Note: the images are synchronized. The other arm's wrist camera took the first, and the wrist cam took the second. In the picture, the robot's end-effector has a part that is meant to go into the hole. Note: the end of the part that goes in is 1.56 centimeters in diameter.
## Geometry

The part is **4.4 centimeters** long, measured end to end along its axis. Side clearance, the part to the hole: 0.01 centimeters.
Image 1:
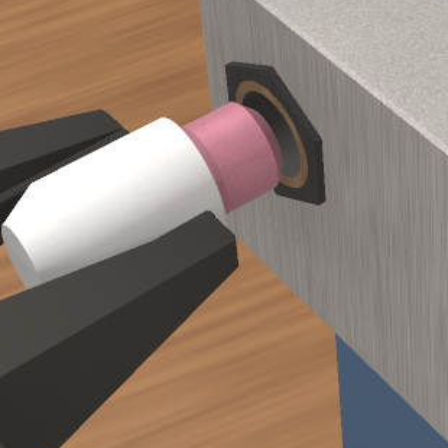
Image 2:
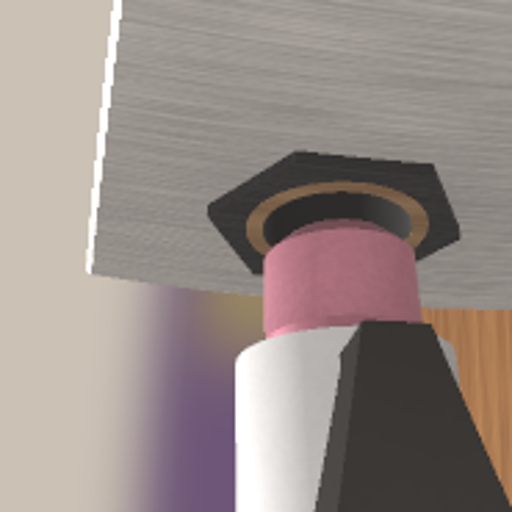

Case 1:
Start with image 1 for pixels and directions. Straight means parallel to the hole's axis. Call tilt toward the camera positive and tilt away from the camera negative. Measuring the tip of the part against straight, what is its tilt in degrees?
+3°

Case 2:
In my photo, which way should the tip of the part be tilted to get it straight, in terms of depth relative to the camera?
Away from the camera
